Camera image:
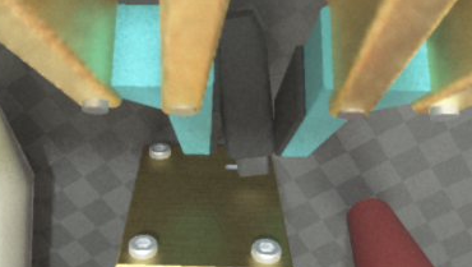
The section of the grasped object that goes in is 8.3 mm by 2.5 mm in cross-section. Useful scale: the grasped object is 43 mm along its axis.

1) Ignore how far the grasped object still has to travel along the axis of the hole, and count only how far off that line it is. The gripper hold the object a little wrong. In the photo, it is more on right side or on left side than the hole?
Right side
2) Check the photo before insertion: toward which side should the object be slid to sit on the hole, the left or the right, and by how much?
The left, 4 mm
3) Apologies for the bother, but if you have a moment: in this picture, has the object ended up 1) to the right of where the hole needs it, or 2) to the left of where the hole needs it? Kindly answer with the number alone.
1
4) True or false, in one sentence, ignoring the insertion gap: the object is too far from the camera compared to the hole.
False, it is not too far from the camera.
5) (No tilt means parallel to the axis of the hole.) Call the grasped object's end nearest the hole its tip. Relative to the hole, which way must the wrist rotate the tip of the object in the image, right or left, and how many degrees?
Left, 9 degrees
